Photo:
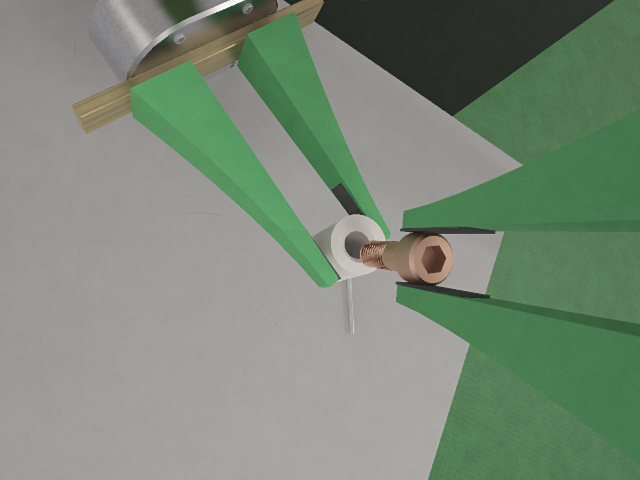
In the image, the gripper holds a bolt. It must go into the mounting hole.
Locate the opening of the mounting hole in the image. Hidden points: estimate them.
[359, 244]

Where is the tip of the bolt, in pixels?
[371, 253]

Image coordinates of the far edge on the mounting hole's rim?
[371, 239]

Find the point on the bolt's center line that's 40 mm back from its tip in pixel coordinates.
[427, 258]

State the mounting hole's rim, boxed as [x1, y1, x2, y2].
[346, 230, 372, 258]

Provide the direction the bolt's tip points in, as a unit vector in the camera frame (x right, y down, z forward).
[-0.39, -0.01, 0.92]

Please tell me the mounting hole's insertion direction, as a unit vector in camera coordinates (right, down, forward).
[-0.35, 0.19, 0.92]

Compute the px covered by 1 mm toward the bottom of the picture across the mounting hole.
2.2

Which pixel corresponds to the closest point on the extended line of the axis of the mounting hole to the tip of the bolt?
[366, 241]

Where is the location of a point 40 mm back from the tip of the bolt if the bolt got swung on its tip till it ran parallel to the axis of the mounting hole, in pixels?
[423, 235]

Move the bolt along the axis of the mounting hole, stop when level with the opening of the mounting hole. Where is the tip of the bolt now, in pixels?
[363, 256]

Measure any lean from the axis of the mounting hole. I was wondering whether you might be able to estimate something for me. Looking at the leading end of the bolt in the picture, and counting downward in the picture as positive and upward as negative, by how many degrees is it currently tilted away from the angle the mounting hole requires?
-12°

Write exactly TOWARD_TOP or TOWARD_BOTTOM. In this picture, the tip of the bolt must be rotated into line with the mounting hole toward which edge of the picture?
TOWARD_BOTTOM
